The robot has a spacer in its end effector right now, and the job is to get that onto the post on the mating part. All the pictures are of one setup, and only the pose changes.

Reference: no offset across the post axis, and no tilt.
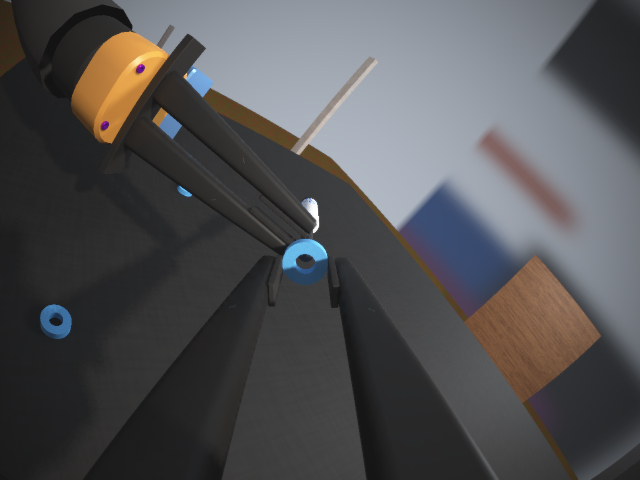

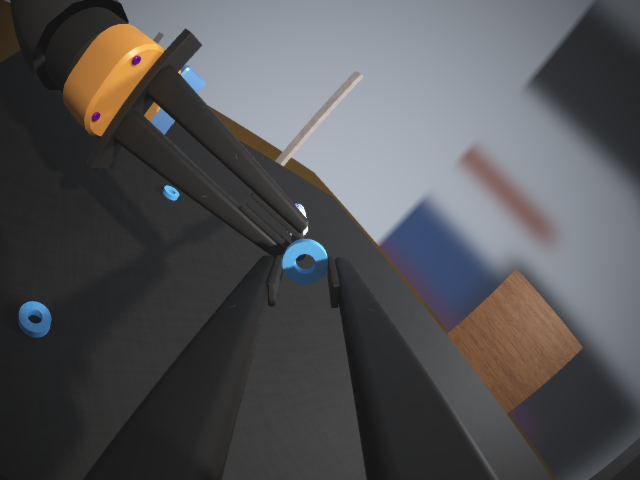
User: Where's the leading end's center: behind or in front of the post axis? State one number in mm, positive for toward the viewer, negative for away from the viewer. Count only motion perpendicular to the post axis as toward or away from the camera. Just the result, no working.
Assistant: -1.9

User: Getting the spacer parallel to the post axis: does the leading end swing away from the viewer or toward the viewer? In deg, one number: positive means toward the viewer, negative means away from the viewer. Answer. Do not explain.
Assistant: -2

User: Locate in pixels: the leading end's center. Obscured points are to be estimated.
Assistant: [305, 259]
